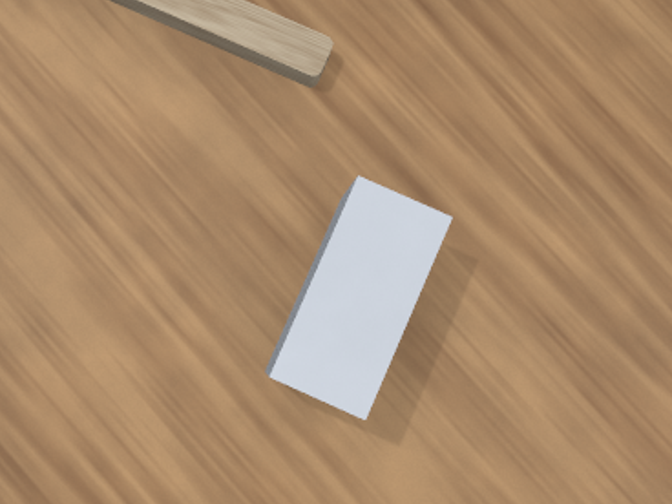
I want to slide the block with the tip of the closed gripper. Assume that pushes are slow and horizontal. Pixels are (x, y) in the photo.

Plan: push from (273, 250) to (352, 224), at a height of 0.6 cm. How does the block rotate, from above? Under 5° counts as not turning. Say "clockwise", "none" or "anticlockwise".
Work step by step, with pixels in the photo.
In the photo, it goes mostly right.
The center of mass is at (352, 299). Projected to the push's height, it's at (346, 301).
The push's line passes above the center of mass.
Pushing right, above the center of mass, turns it clockwise.
Answer: clockwise
